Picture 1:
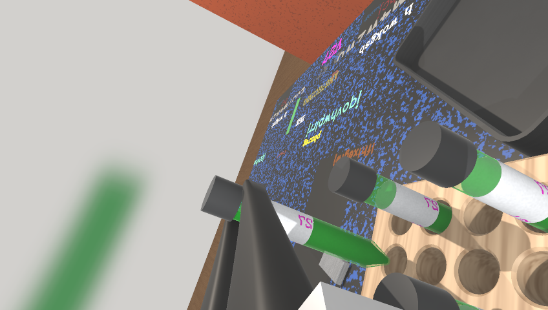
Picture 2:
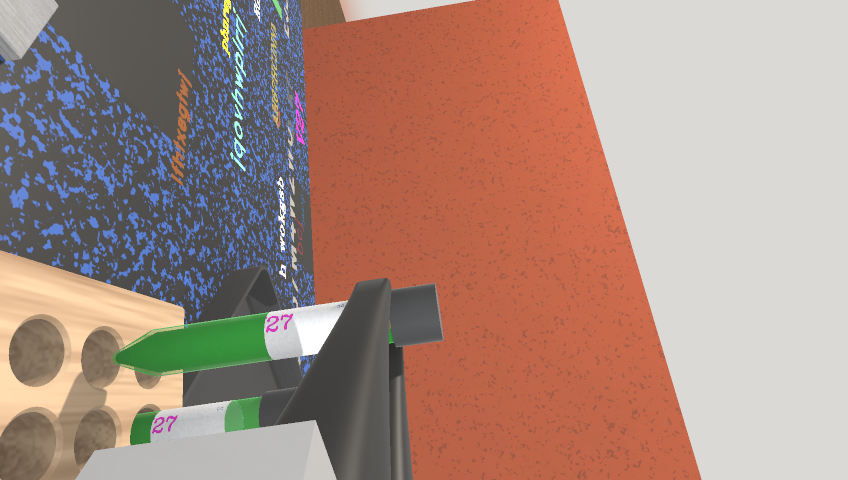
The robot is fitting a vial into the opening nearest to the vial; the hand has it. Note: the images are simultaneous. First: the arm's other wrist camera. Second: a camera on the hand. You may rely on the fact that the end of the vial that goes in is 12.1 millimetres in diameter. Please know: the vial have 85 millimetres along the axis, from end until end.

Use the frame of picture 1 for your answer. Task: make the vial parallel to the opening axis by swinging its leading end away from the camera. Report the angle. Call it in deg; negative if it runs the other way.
0
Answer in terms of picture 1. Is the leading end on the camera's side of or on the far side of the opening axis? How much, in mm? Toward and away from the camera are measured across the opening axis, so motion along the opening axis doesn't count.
0.7 mm to the camera's side
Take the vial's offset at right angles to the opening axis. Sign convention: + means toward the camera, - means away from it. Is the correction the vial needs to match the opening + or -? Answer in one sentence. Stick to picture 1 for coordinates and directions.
The correction is -.
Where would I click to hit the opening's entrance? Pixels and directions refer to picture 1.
(393, 262)
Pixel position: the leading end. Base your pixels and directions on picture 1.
(387, 261)
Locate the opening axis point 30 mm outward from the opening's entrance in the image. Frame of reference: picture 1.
(336, 240)
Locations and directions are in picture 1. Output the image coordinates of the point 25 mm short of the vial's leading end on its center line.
(340, 243)
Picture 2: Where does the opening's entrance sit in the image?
(105, 358)
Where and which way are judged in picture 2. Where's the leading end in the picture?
(115, 358)
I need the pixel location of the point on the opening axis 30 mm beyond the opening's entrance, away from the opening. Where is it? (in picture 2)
(216, 342)
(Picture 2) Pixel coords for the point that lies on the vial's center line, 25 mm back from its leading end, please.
(209, 344)
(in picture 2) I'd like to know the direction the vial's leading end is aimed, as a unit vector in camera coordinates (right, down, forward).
[-0.99, 0.15, 0.04]
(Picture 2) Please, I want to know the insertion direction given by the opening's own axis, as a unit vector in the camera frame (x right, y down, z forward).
[-0.99, 0.15, 0.04]
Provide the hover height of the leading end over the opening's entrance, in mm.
3.5
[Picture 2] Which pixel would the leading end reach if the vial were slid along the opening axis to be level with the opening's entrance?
(103, 360)
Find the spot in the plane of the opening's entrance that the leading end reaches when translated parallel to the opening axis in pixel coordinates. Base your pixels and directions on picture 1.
(394, 263)
